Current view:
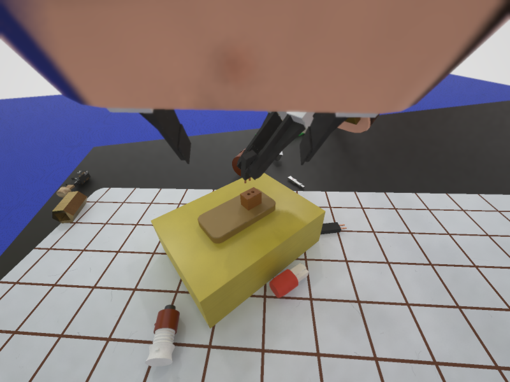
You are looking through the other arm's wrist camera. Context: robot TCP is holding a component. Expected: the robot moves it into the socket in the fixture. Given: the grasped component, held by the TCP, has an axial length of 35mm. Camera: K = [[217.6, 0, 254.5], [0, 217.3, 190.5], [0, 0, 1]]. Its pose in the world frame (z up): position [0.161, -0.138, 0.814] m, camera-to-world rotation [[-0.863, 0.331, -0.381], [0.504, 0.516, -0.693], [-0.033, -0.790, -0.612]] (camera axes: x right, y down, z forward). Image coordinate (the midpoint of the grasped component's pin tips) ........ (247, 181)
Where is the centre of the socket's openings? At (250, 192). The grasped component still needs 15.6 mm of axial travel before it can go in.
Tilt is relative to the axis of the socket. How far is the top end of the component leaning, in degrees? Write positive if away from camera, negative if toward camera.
-17°
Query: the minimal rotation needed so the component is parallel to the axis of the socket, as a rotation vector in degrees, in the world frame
[18, -3, 0]
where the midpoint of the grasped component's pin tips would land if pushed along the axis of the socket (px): (248, 194)
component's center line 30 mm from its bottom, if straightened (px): (245, 152)
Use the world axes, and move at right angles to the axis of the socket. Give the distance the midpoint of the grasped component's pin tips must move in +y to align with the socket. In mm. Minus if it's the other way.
-1
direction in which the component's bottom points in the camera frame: [-0.07, 0.58, 0.81]
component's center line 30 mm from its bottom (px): (249, 158)
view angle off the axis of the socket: 52 degrees
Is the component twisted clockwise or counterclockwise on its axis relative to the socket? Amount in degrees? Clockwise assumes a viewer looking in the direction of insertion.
Can't tell exactly from this view: somewhere between 17 degrees clockwise and 35 degrees counterclockwise. A closer look or another angle would help.
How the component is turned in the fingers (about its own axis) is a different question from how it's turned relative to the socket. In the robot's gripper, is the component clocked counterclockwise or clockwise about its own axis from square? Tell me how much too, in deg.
Unclear from this view: probably between 27 degrees clockwise and 25 degrees counterclockwise. I'd look again from closer, or from another side.
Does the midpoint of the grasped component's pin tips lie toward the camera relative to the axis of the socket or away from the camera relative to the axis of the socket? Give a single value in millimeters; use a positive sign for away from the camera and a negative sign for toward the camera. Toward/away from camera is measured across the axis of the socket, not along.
-2
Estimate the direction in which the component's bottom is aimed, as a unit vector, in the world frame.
[-0.06, -0.30, -0.95]
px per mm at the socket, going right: 1.0
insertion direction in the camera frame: [0.03, 0.79, 0.61]
